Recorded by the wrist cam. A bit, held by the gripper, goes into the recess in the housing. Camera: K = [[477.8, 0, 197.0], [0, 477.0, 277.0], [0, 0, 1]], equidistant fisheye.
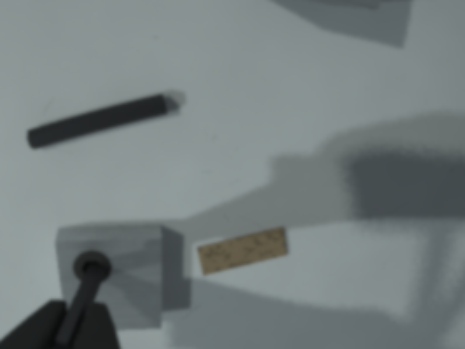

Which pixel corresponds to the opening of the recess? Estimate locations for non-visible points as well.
(92, 269)
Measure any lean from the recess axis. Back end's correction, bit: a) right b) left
a
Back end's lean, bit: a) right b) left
b
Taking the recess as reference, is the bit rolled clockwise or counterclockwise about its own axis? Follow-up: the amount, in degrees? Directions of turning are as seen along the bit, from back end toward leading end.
Clockwise, 1.2°
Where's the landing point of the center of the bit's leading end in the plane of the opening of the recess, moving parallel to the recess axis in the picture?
(95, 271)
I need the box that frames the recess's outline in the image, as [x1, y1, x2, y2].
[82, 261, 102, 277]
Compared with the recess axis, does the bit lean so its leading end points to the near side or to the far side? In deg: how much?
Far side, 2.7°
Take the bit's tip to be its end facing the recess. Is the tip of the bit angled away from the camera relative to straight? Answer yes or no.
yes
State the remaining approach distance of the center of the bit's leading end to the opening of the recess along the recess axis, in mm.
0.7 mm
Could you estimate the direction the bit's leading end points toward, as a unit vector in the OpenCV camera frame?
[0.02, -0.48, 0.88]
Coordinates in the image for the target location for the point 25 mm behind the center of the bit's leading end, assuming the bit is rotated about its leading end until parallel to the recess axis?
(92, 304)
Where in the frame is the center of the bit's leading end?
(95, 271)
